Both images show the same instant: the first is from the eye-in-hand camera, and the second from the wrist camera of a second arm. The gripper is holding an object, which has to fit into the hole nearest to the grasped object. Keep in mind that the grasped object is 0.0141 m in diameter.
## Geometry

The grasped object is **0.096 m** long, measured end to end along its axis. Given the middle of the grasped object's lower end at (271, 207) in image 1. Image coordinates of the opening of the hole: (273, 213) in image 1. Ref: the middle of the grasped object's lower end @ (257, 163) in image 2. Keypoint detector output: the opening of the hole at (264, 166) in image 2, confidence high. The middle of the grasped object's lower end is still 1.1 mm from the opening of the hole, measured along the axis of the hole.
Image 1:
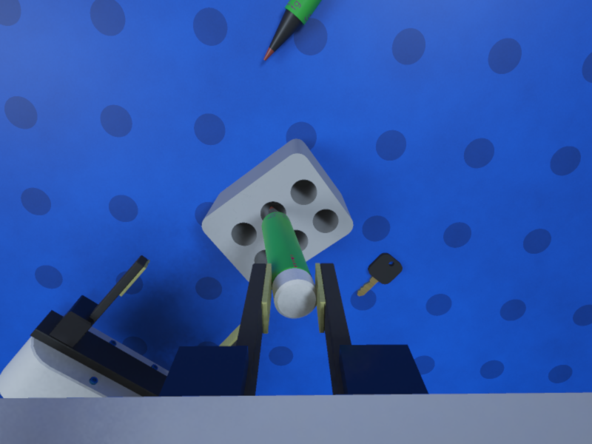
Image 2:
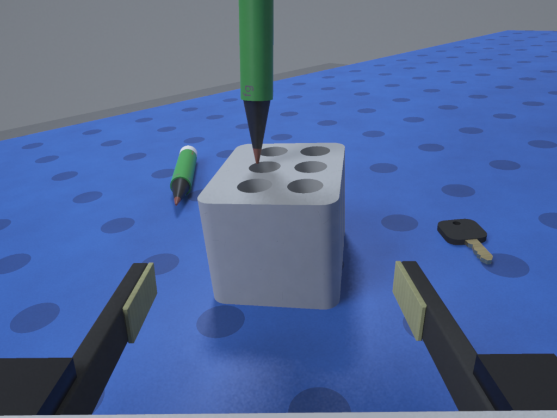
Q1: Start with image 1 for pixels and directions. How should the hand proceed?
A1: Swing the object's tail end 7° to the left and 3° away from the viewer, pivoting on its leading end. Move the object 0.001 m to the right and 0.004 m away from the viewer. Then push it straight in.

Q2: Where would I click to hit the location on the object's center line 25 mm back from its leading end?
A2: (275, 223)

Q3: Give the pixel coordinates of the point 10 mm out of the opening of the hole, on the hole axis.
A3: (272, 220)

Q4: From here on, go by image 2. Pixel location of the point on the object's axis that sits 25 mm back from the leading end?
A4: (256, 107)

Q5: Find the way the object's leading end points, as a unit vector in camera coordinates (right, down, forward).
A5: [-0.01, 0.93, 0.36]

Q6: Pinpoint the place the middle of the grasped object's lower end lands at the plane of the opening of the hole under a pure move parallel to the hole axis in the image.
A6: (257, 165)

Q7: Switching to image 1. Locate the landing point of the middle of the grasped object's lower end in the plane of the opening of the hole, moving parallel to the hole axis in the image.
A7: (271, 207)

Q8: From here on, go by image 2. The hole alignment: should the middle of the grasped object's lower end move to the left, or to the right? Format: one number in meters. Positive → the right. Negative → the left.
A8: 0.003
